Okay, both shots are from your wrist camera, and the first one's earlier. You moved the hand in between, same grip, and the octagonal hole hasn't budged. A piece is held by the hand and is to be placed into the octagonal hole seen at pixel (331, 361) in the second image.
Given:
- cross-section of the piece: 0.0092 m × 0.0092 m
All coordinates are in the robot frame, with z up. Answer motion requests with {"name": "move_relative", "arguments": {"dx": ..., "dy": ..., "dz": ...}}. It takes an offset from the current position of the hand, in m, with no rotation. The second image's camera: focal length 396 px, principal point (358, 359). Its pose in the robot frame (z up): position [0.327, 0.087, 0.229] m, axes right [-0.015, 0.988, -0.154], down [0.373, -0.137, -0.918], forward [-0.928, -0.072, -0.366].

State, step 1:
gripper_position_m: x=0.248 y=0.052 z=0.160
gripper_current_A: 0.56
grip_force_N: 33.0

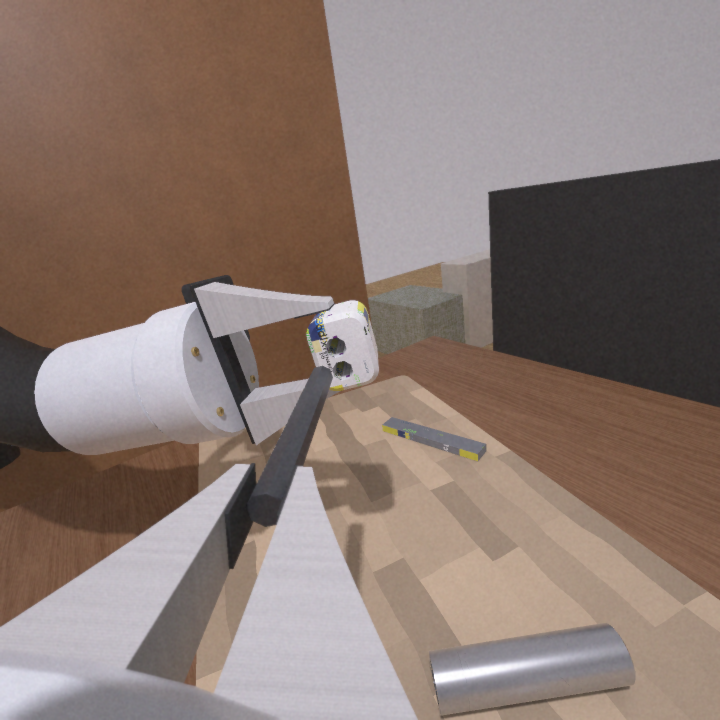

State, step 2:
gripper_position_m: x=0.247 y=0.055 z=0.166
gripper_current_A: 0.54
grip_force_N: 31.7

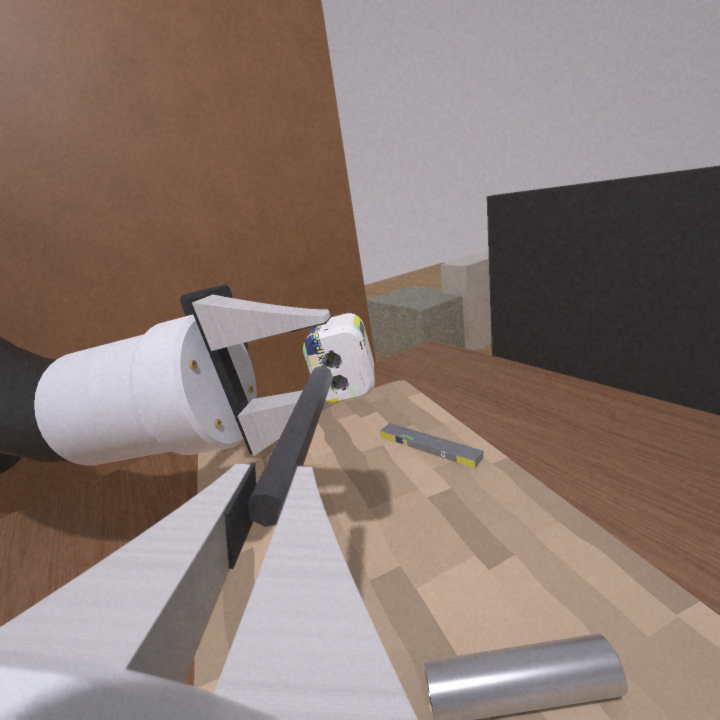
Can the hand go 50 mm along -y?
{"name": "move_relative", "arguments": {"dx": 0.000, "dy": -0.050, "dz": 0.000}}
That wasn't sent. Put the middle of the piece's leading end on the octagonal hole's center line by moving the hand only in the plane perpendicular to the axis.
{"name": "move_relative", "arguments": {"dx": 0.000, "dy": 0.003, "dz": 0.001}}
